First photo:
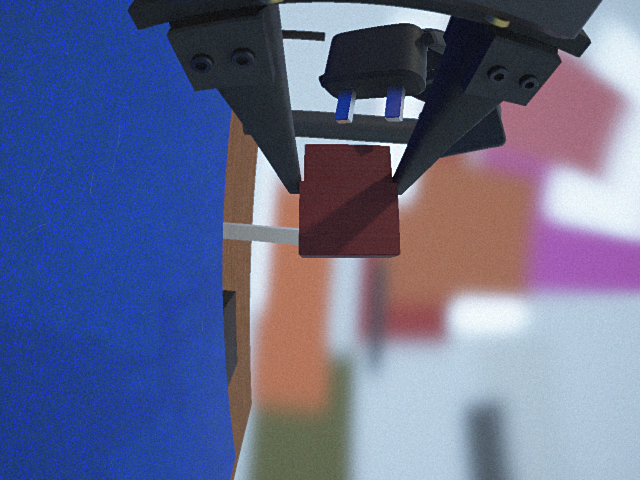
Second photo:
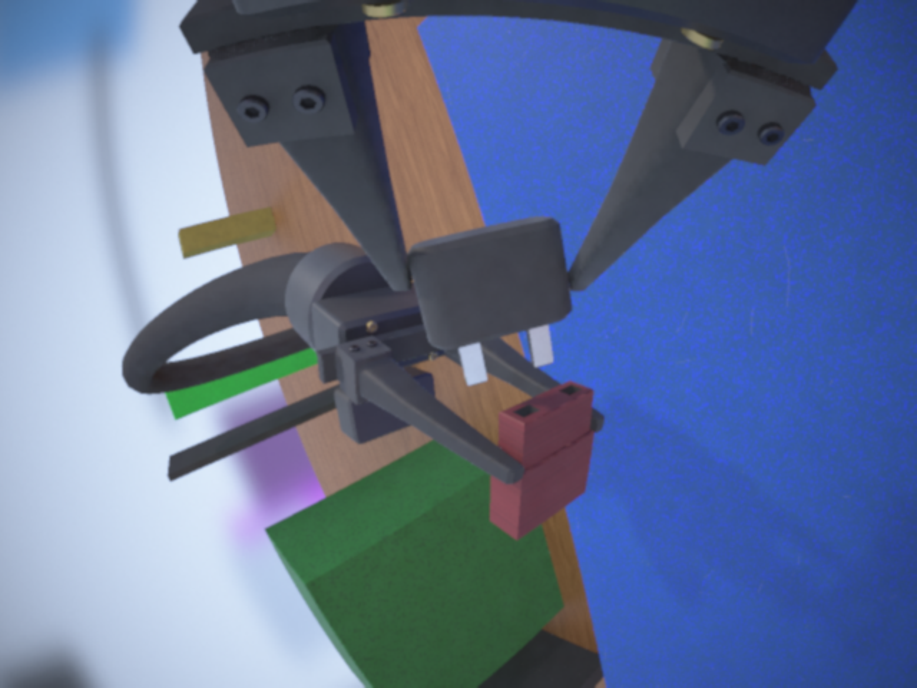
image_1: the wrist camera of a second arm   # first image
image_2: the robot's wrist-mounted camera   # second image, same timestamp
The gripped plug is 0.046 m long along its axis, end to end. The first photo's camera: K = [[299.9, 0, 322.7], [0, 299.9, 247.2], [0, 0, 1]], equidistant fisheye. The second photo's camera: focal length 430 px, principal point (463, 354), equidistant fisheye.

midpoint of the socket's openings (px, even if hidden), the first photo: (346, 149)
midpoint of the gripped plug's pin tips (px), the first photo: (367, 120)
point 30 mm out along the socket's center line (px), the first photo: (344, 92)
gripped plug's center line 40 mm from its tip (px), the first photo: (377, 46)
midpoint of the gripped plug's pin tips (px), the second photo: (510, 372)
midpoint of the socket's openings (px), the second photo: (549, 399)
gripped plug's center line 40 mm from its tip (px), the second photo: (486, 248)
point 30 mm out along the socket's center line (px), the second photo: (555, 308)
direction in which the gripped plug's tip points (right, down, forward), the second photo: [0.21, 0.90, 0.38]
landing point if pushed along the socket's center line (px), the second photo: (509, 396)
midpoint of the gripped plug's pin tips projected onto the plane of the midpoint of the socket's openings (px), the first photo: (368, 138)

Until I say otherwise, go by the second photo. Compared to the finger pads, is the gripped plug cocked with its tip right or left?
right

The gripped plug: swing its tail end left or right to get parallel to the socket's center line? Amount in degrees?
right, 10°

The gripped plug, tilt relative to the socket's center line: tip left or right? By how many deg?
right, 10°

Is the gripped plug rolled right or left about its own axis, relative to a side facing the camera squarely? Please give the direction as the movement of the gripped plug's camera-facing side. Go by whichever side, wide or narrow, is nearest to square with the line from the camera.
right

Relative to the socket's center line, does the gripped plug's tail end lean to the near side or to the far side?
near side

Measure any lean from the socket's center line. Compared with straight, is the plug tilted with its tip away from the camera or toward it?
It's tilted with its tip away from the camera.

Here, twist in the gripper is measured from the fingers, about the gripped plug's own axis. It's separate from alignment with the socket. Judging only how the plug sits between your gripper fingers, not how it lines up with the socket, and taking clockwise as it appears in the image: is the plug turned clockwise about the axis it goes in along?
No

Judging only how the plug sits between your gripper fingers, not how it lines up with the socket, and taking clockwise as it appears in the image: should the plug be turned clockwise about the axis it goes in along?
Yes

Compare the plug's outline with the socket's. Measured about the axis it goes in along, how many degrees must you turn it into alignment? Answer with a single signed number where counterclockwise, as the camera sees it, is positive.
+30 degrees

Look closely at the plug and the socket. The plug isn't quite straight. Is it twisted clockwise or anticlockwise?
clockwise

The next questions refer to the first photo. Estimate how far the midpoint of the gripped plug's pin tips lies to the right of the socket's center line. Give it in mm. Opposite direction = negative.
8.9

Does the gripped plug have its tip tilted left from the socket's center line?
yes

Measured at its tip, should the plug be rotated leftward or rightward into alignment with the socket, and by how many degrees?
Rightward, 10°

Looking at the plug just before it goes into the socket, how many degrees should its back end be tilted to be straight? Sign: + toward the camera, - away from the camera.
-4°

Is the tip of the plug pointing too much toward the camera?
No
